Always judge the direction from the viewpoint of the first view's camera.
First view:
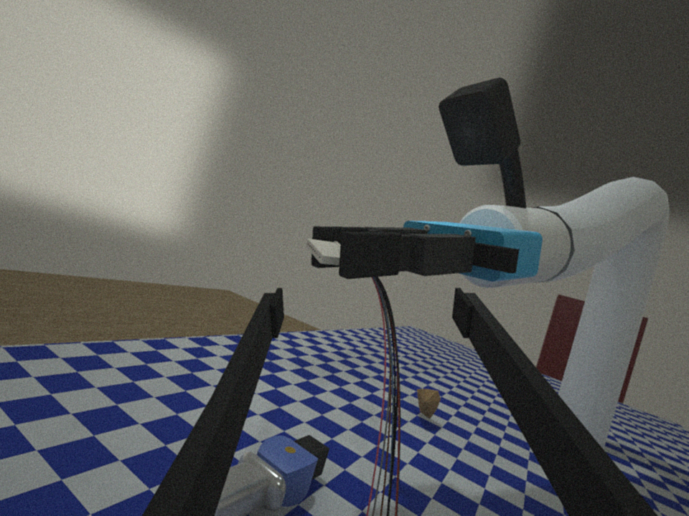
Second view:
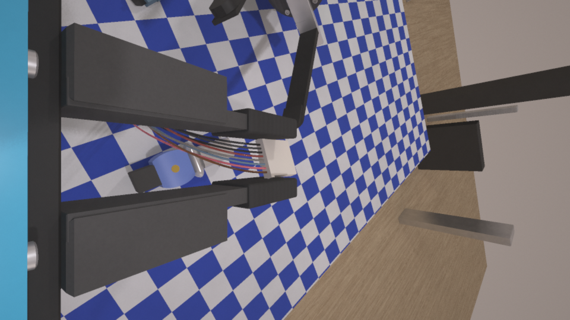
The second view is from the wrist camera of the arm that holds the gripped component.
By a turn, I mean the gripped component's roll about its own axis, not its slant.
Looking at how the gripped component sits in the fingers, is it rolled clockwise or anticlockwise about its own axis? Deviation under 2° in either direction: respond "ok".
clockwise

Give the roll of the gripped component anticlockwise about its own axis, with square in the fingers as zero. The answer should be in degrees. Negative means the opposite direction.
-19
